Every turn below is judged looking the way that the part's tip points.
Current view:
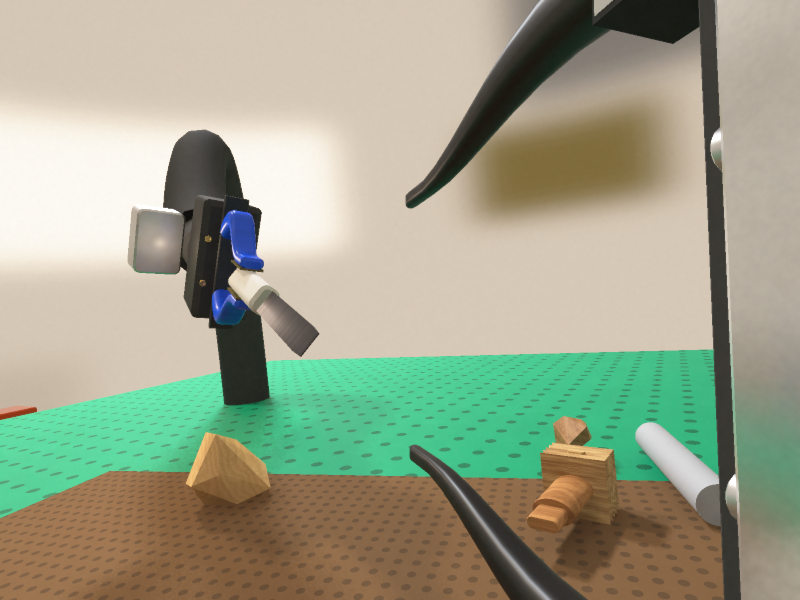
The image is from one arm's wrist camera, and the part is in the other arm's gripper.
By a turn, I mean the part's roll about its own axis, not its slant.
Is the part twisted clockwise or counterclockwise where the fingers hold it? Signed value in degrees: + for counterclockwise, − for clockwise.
32
